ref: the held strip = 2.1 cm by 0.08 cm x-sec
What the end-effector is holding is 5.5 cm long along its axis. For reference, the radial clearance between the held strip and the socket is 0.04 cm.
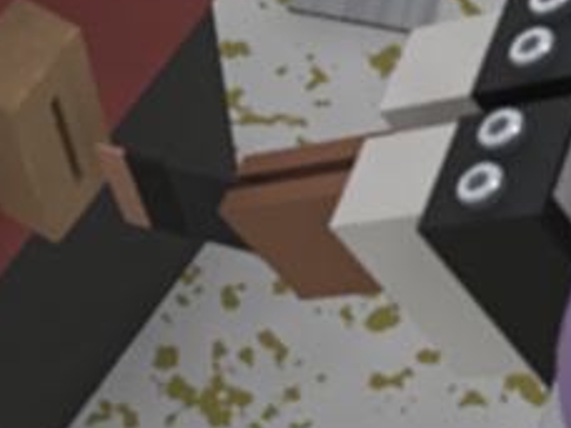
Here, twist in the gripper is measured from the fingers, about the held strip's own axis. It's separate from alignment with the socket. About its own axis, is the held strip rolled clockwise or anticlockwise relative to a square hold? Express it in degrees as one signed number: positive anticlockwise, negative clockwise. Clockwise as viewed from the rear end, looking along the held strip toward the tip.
8

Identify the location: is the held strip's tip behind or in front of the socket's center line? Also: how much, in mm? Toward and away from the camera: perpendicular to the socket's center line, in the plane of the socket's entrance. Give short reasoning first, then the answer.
Tip at x=112, y=183, socket at x=68, y=142
Gap along the axis ≈ 6.4 mm
Pushed straight in, it lands at x=75, y=162
Its miss has a component of 16.0 px away from the viewer
Scale that way ≈ 3.02 px/mm
Offset = 16.0 / 3.02 = 5.3 mm
Final answer: Behind, 5.3 mm

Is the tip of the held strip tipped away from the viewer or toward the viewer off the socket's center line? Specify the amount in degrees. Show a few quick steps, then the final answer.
If it were straight, the held strip would be seen about 67° from end-on
It's seen about 70° from end-on
Its rear end leans 70 - 67 = 3° away from the viewer, so its tip points toward the viewer
Final answer: Toward, 3°

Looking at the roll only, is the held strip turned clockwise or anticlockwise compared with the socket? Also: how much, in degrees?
Anticlockwise, 2°

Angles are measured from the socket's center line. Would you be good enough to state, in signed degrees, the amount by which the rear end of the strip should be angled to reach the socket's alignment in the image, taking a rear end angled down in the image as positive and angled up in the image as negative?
+14°

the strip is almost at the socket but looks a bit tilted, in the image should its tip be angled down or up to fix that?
its tip should be angled up.

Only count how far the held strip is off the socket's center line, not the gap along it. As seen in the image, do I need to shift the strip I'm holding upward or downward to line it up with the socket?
upward

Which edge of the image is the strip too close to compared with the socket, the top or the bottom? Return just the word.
bottom

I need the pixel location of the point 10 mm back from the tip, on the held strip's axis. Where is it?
x=178, y=200

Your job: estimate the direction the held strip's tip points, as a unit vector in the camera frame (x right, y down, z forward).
[-0.94, -0.27, 0.19]
